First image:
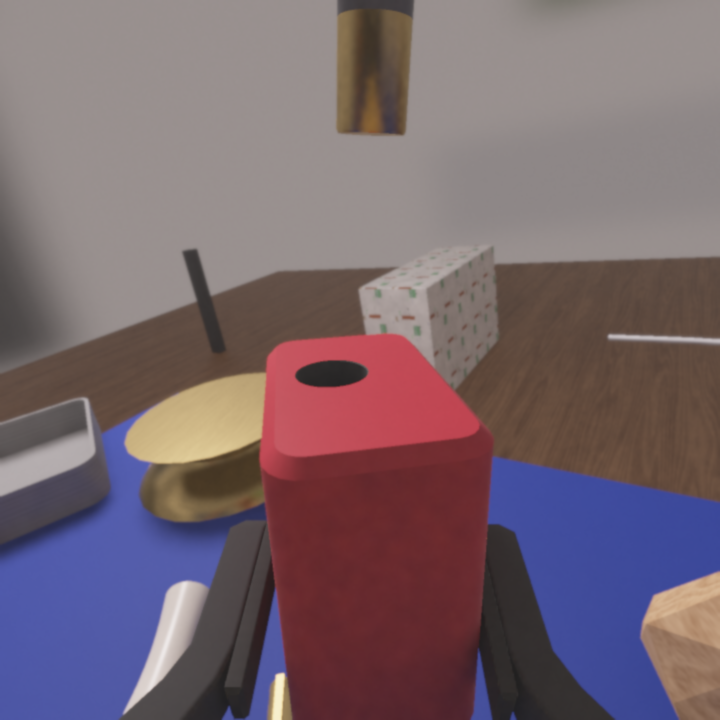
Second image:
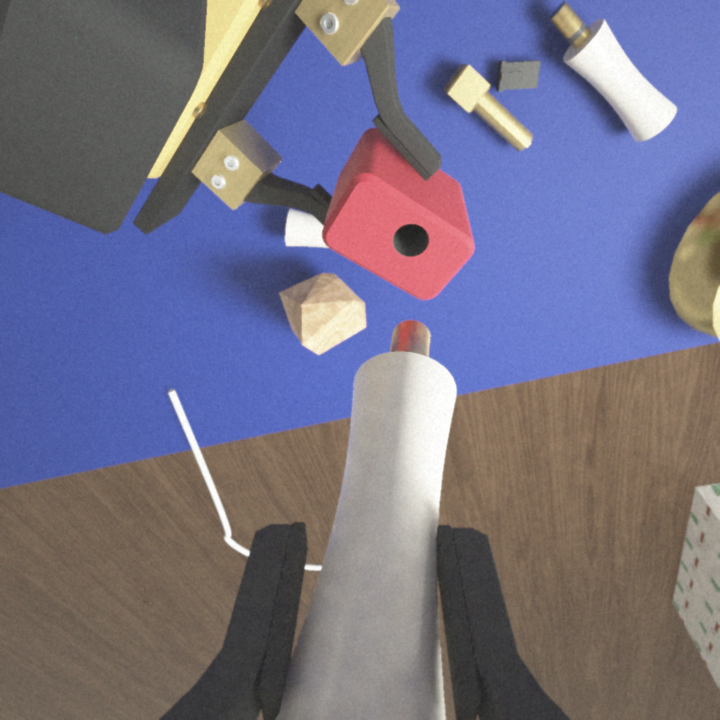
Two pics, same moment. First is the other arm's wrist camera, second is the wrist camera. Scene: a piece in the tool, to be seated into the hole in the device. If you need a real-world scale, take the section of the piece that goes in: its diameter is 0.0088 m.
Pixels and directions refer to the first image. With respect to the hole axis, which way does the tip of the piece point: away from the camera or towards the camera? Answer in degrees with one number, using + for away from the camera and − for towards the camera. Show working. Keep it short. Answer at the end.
Tip at [370, 134]
10 mm back along its center line: [374, 40]
If it were straight, that would be at [368, 41]
The difference has a component of 1.8 px towards the camera
At about 2.64 px/mm, that's 1.8 / 2.64 = 0.7 mm
Its rear end leans asin(0.7 / 10) = 4° that way, so its tip points away from the camera
=> +4
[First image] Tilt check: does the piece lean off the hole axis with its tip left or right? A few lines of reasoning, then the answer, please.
Tip at [370, 134]
10 mm back along its center line: [374, 40]
If it were straight, that would be at [368, 41]
The difference has a component of 5.1 px right
At about 8.42 px/mm, that's 5.1 / 8.42 = 0.6 mm
Its rear end leans asin(0.6 / 10) = 3° that way, so its tip points left
=> Left
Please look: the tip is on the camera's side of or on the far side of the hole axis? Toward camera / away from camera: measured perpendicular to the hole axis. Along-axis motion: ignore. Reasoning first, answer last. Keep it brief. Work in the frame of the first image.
The first image: tip at [370, 134], hole at [331, 372]
The second image: tip at [411, 334], hole at [410, 240]
Let g be the gap along the axis, d the offset away from the first image's camera, and s the offset to the right in the first image
s ≈ 6.4 mm
In the first image it looks 29.8 mm out along the axis: 0.93 g + 0.37 d - 0.02 s = 29.8
In the second image it looks -0.1 mm across the axis (right is positive): 0.72 d - 0.69 s = -0.1
Solving: g = 29.8 mm, d = 6.0 mm
=> Far side
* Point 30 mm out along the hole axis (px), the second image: [411, 304]
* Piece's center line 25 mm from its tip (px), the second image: [400, 414]
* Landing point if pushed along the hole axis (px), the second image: [410, 268]
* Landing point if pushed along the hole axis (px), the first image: [376, 355]
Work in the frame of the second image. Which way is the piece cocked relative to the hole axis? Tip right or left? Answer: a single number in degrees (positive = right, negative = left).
+5
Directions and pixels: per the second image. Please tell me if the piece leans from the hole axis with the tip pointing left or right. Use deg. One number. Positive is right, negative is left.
+5
